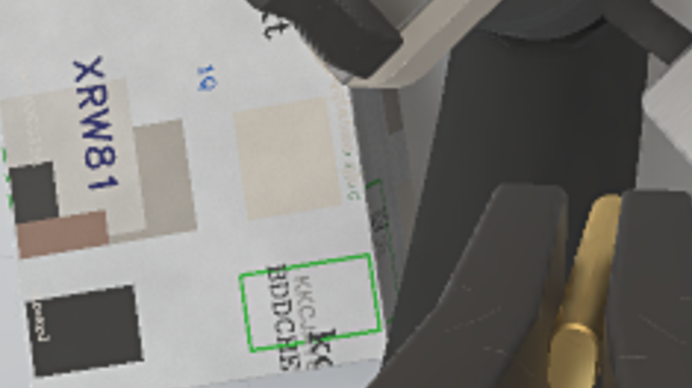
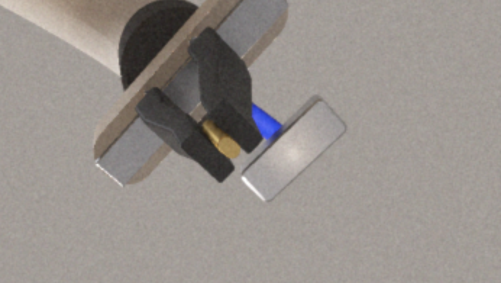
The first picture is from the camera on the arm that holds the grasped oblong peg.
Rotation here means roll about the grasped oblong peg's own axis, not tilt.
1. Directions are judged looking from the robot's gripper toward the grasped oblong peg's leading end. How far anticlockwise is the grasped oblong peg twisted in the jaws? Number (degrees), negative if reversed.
-4.9
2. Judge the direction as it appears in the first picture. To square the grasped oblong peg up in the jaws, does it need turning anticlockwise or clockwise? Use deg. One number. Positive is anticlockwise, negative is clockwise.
+4.9
